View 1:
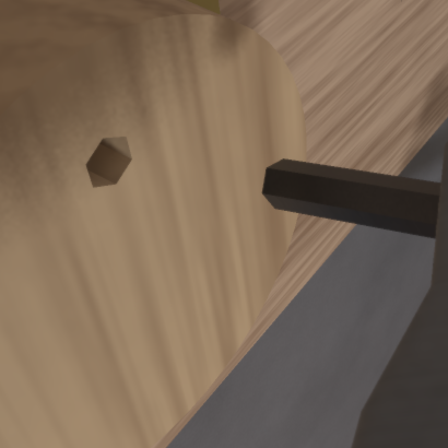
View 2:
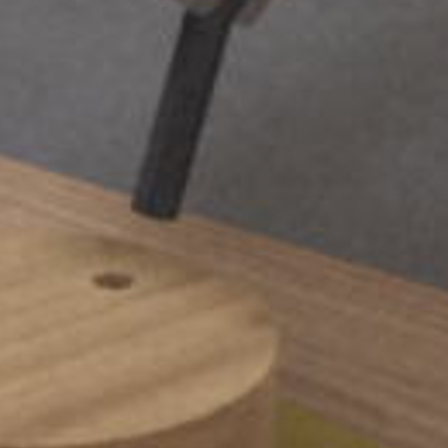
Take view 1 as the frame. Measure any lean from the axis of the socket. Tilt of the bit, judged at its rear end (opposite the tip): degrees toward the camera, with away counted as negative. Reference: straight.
14°
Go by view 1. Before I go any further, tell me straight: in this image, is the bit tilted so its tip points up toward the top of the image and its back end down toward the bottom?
No
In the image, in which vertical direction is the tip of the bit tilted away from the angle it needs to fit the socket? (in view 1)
Down
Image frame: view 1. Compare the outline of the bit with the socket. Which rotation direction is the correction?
Clockwise
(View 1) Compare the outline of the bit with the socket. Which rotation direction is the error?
Counterclockwise
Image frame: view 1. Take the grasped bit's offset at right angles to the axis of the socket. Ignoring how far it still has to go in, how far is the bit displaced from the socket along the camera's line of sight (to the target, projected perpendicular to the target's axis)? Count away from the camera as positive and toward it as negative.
+12.8 mm
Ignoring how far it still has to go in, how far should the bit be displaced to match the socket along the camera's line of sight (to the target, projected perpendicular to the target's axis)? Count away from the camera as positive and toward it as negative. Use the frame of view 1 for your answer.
-12.8 mm
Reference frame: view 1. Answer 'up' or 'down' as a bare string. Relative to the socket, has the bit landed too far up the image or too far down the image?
up
